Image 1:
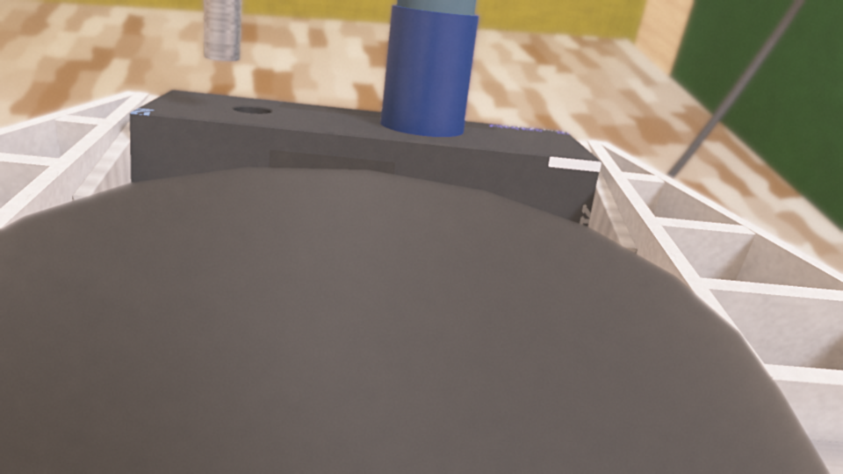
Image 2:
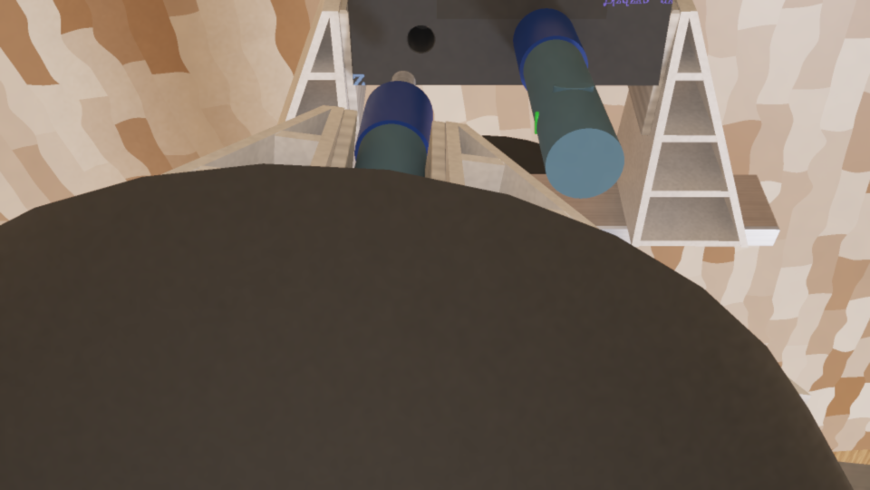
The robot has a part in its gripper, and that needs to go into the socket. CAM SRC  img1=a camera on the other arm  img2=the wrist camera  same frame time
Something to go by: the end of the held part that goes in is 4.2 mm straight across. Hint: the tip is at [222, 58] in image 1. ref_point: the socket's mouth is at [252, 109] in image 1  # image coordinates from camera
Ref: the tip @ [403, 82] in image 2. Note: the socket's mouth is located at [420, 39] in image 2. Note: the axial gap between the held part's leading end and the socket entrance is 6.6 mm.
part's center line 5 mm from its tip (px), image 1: [222, 14]
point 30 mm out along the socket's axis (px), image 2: [414, 108]
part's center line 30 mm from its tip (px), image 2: [391, 163]
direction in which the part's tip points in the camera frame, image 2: [0.02, -0.55, 0.83]
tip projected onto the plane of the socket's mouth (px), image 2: [405, 68]
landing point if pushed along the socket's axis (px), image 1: [220, 114]
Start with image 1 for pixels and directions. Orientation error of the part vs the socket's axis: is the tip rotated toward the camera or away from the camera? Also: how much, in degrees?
0°
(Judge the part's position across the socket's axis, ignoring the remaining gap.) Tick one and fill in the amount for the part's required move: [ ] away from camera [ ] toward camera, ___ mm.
Away from camera, 5 mm
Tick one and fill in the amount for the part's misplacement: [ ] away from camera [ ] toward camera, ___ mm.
Toward camera, 5 mm
